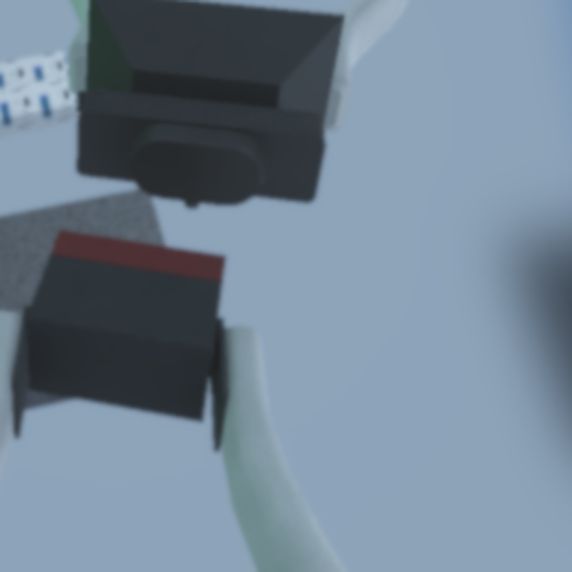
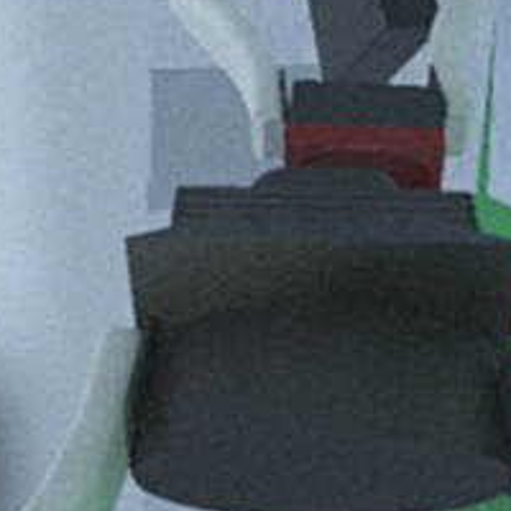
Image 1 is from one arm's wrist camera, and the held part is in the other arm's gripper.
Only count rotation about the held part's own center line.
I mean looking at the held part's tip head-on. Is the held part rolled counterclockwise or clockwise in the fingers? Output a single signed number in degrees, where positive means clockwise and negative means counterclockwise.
0
